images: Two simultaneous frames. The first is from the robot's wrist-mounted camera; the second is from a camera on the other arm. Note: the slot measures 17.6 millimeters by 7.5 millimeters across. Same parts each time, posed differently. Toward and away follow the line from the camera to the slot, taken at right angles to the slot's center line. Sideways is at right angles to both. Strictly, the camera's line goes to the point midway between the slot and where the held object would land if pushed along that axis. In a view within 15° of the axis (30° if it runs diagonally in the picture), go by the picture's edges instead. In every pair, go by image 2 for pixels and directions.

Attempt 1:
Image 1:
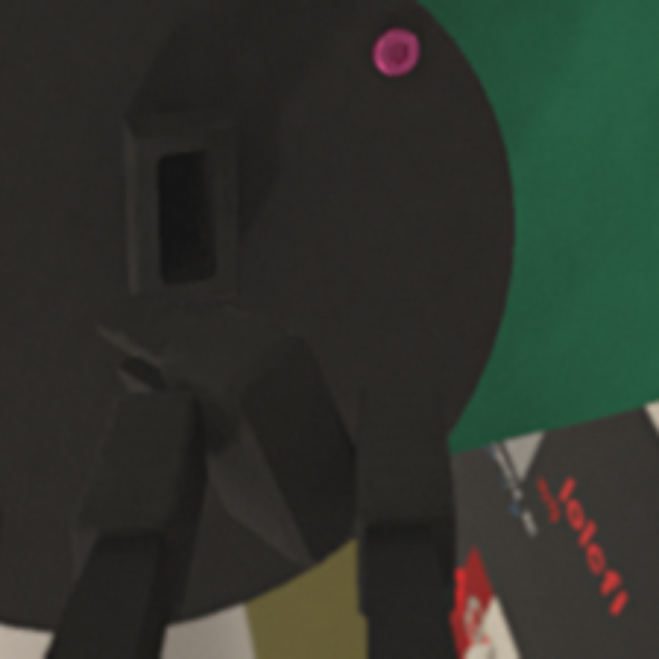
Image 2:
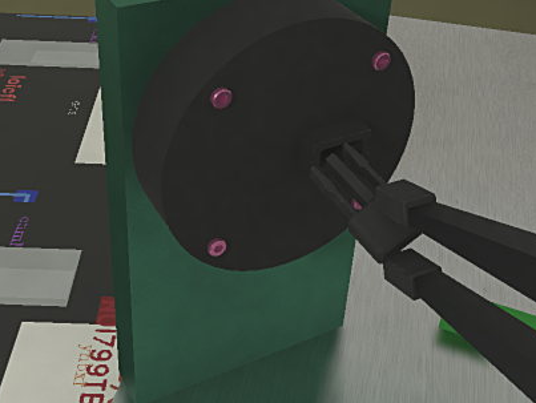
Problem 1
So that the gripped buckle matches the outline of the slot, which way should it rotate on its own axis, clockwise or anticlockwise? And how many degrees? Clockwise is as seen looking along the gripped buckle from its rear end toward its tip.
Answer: clockwise, 20°

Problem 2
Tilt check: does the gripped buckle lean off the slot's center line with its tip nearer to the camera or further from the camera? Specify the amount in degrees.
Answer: nearer, 19°

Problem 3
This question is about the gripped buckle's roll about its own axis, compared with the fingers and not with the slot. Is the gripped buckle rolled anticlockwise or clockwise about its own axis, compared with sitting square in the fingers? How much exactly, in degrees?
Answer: anticlockwise, 25°

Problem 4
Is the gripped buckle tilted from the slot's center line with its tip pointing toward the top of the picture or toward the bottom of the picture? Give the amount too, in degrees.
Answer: up, 3°

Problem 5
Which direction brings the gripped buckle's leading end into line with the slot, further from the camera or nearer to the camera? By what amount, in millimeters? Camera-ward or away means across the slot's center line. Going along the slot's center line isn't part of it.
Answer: further, 14.0 mm

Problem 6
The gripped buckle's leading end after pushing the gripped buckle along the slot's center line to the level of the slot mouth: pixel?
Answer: (312, 144)

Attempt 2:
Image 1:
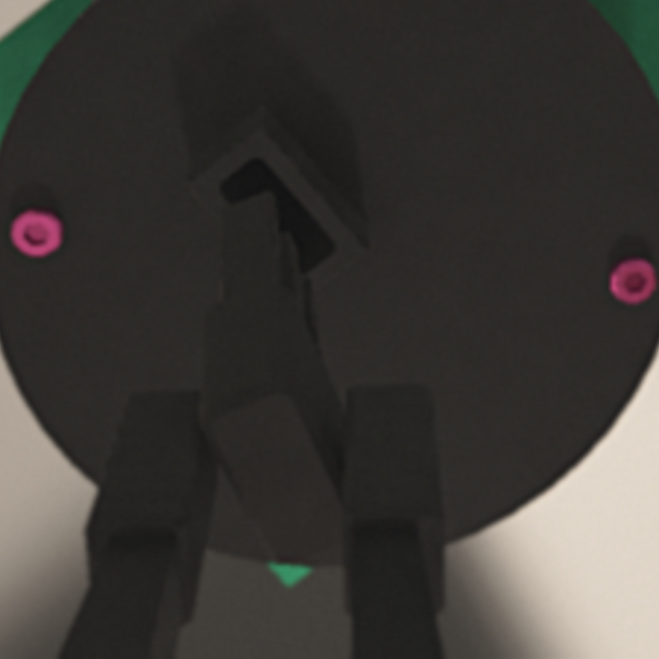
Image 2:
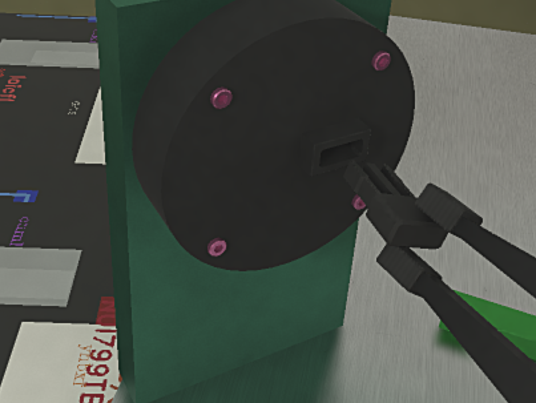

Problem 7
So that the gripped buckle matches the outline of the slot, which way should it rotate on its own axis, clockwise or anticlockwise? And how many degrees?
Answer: anticlockwise, 18°

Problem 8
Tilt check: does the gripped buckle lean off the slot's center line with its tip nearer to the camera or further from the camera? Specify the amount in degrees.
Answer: further, 8°

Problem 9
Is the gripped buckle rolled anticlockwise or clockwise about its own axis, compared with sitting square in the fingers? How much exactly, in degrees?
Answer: anticlockwise, 18°

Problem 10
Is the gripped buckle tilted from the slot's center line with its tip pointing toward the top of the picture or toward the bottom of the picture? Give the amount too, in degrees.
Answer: up, 5°

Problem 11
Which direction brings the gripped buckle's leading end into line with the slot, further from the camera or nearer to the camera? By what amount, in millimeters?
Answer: nearer, 1.1 mm

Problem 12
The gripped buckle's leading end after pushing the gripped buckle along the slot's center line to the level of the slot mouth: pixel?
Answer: (345, 152)

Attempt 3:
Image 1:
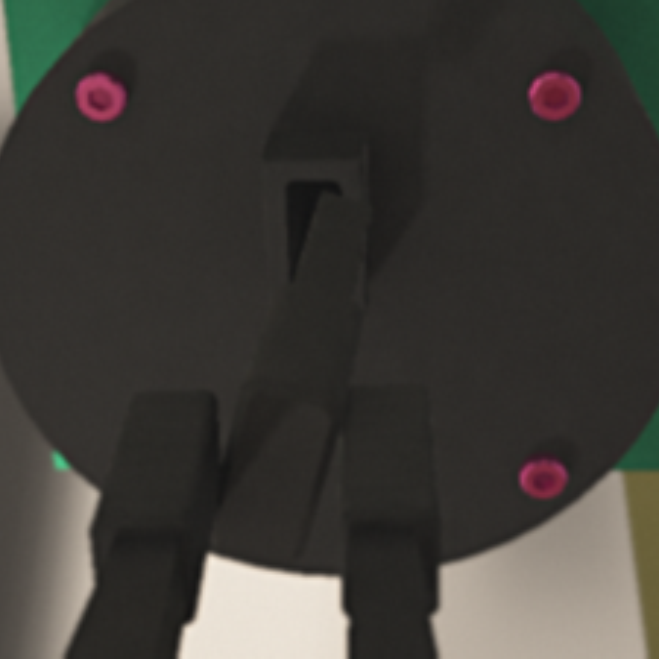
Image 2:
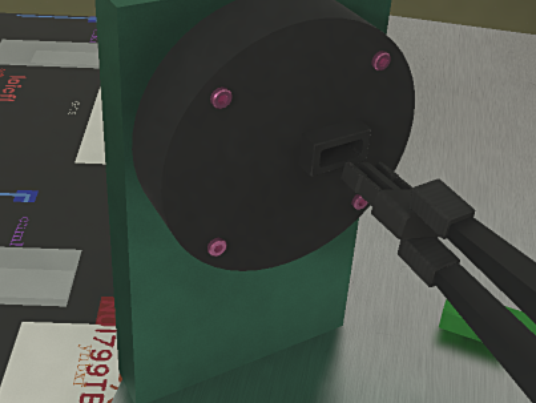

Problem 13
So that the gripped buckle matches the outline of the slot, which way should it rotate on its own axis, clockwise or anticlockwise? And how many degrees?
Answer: anticlockwise, 15°

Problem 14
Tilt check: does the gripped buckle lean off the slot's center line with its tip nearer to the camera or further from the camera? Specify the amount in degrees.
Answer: further, 5°

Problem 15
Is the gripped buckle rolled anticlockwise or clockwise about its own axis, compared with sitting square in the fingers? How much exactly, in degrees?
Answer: clockwise, 15°

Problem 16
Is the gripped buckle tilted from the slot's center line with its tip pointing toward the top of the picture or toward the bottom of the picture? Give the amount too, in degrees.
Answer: down, 2°

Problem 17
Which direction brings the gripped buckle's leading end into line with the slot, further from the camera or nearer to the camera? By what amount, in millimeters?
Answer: nearer, 4.7 mm

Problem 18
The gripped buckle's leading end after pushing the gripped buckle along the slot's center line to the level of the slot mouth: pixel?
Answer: (348, 158)

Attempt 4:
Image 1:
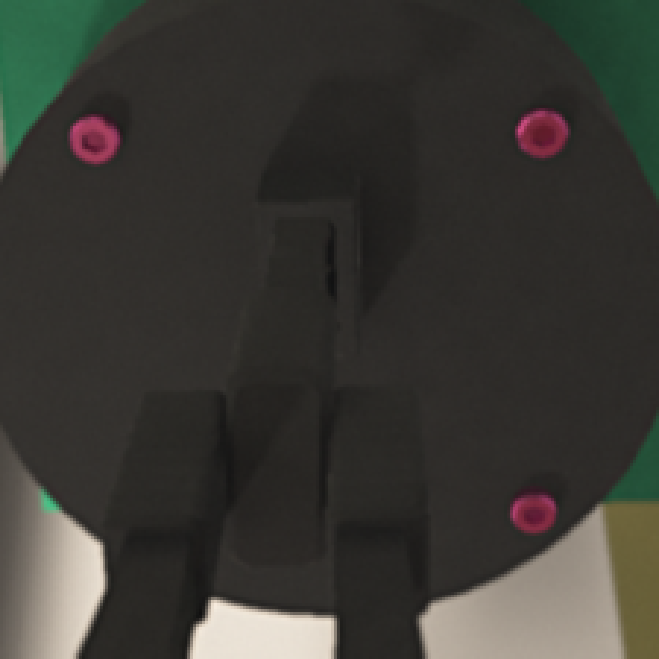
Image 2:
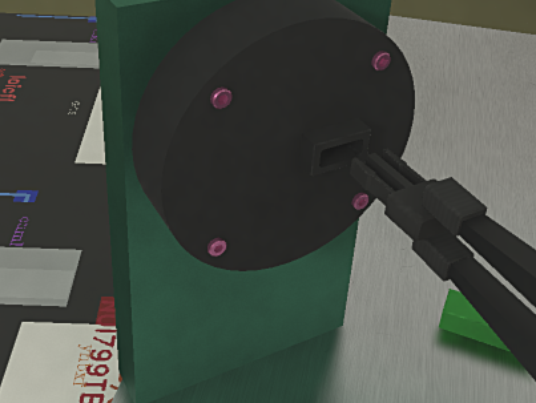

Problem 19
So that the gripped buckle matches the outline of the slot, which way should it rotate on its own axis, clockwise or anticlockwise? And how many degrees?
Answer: anticlockwise, 2°

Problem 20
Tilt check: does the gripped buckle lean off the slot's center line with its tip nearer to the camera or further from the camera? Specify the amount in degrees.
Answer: nearer, 3°

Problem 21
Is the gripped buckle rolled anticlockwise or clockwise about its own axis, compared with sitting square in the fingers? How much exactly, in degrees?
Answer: clockwise, 2°

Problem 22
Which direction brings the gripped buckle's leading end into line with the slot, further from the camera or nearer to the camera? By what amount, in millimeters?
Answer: nearer, 4.0 mm

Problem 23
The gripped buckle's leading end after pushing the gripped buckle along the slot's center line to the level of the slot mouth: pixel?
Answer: (355, 149)

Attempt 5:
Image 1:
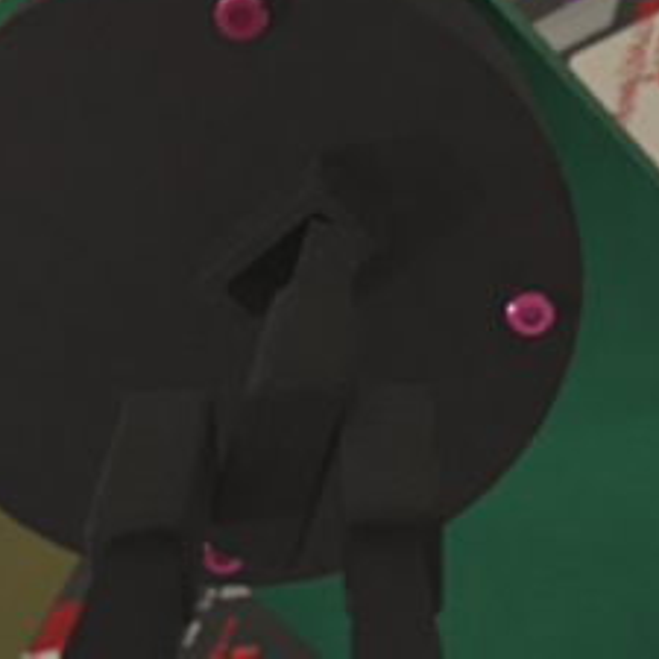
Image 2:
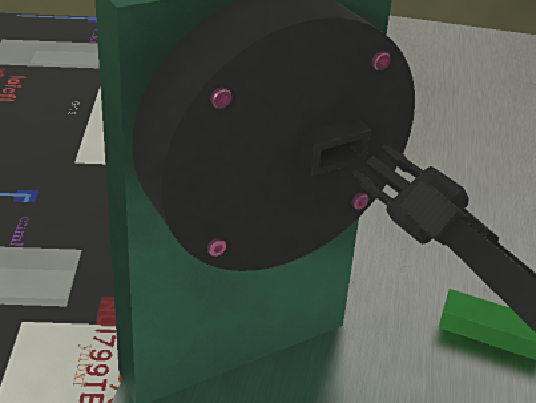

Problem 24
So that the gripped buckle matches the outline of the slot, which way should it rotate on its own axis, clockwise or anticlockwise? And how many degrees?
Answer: clockwise, 31°

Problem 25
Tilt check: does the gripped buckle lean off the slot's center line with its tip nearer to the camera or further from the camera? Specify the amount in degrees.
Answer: further, 4°

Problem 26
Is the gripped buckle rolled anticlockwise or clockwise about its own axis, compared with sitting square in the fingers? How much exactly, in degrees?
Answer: clockwise, 18°

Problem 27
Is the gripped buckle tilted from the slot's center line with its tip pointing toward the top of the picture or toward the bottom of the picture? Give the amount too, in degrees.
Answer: down, 4°

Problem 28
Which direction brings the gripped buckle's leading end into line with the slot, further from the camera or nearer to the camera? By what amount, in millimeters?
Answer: nearer, 4.2 mm

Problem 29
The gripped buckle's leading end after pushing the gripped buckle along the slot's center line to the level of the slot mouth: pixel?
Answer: (355, 149)
